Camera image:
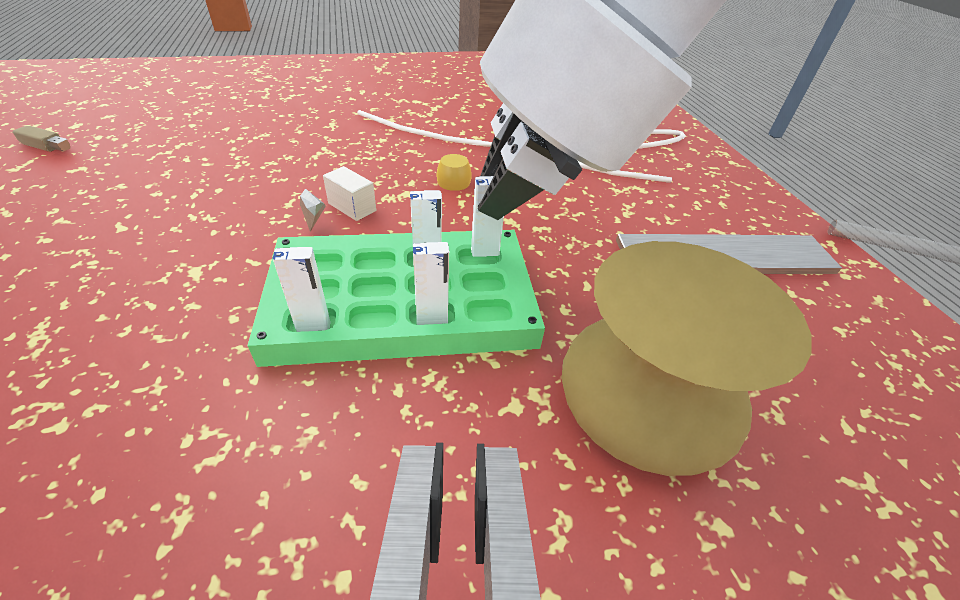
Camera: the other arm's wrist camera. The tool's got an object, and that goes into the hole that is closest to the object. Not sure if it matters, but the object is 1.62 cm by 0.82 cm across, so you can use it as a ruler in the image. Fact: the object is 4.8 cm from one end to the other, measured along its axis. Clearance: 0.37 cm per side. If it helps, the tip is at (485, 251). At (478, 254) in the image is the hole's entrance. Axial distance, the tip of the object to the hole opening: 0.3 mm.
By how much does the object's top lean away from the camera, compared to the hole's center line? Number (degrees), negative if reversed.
-1.8

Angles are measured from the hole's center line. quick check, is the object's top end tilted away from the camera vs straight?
no

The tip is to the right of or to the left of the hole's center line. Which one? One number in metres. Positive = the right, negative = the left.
0.004

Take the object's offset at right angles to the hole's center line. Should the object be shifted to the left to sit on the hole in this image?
Yes

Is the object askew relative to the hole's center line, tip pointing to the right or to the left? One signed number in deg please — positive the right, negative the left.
0.0

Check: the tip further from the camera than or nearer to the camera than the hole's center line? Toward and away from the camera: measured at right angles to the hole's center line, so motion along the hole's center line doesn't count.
further

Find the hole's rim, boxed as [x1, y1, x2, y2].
[458, 245, 499, 263]

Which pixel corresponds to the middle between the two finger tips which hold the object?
(485, 206)

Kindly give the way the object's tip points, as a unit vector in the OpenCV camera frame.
[-0.05, 0.69, 0.72]

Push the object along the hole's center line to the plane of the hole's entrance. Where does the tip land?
(485, 252)

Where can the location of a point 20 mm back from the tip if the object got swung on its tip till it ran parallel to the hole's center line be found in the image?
(487, 224)
